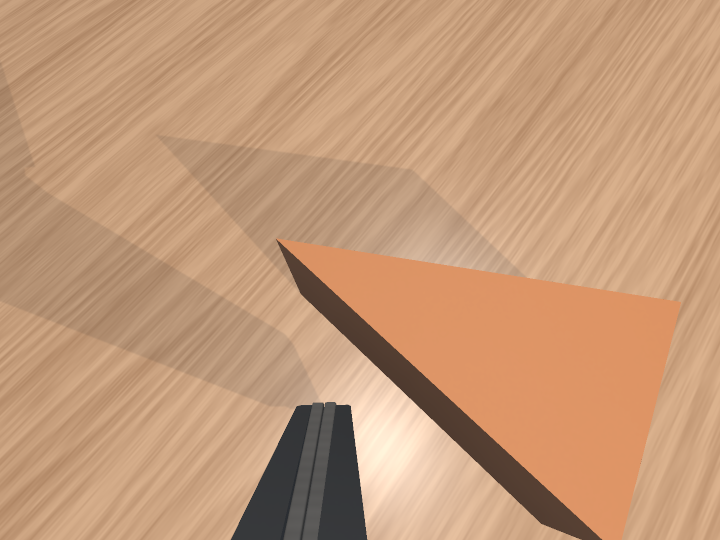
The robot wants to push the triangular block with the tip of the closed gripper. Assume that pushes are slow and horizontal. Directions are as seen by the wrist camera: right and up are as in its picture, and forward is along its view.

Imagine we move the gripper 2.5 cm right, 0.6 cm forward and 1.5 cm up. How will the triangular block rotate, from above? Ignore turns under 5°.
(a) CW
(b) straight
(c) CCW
a

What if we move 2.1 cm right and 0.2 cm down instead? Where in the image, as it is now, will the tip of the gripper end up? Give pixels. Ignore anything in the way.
(429, 430)
